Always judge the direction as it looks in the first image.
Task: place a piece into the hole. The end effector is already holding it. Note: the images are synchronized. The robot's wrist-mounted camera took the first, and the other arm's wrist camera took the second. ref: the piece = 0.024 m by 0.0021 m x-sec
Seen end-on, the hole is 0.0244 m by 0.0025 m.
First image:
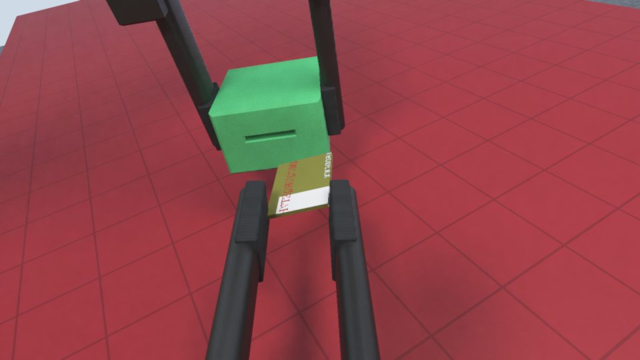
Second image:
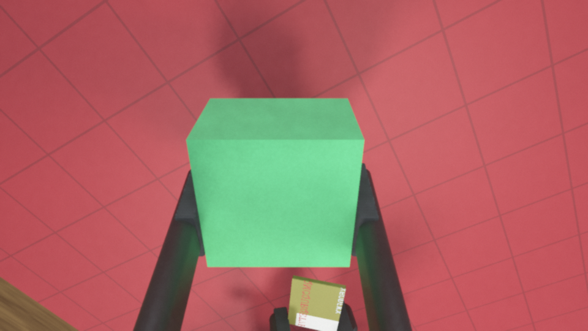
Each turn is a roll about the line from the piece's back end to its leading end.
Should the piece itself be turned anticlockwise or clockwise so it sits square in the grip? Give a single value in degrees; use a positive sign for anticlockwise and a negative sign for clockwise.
-19
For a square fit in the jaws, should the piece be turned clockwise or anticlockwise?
Clockwise
